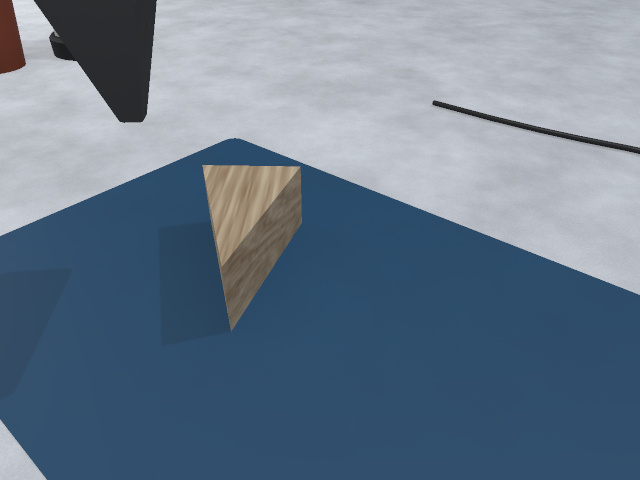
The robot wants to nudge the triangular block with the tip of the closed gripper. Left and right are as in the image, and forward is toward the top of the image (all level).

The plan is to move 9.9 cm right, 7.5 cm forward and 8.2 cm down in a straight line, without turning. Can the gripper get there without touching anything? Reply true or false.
false
